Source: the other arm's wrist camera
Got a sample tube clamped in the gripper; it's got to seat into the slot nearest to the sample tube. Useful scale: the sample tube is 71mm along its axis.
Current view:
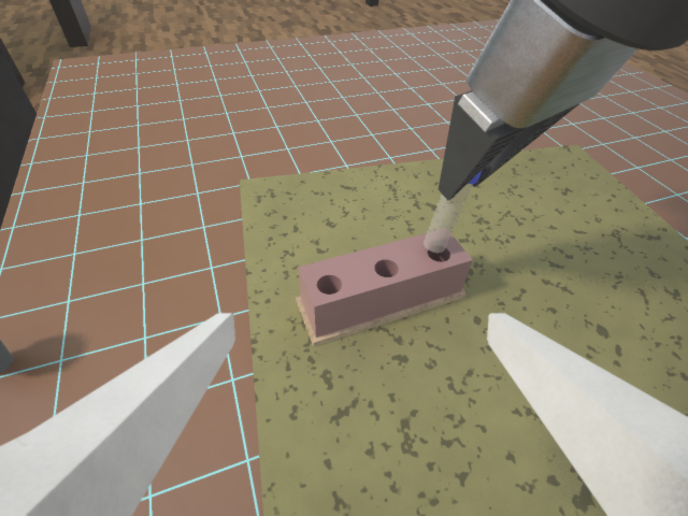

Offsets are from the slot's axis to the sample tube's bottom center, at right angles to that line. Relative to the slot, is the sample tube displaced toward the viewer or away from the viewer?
Away from the viewer

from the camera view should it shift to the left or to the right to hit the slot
to the right

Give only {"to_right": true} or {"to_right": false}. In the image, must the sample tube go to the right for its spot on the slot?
{"to_right": true}

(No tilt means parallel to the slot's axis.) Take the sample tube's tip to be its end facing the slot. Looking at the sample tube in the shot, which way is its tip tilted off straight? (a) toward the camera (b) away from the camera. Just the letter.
a

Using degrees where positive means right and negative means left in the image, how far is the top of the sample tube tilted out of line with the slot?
6°

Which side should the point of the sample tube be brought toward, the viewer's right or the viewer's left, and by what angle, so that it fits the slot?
The viewer's right, 6°
